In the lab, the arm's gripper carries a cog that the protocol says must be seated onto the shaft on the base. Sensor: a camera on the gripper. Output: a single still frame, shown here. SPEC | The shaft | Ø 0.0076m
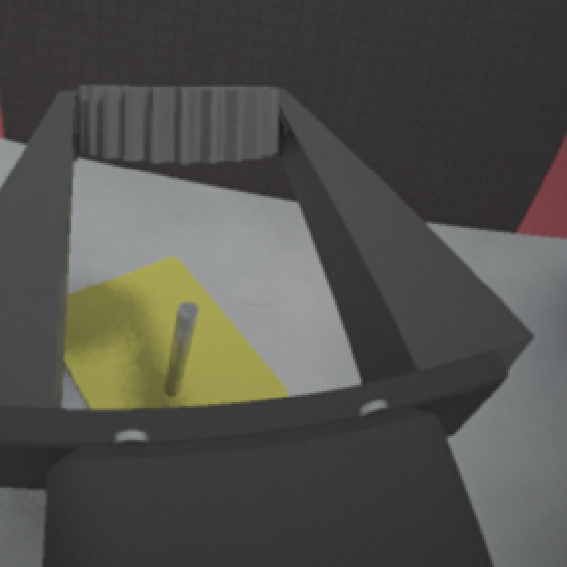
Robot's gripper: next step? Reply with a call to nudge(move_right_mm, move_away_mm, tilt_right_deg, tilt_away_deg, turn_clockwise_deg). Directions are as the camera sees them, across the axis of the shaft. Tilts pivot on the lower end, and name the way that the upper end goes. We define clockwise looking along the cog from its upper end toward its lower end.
nudge(10.4, 5.0, 6, -30, 0)

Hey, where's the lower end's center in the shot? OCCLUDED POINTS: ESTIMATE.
[178, 149]

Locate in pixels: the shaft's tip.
[188, 310]

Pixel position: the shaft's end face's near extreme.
[187, 318]

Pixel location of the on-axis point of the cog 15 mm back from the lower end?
[178, 93]

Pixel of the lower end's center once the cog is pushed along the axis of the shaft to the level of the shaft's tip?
[158, 316]
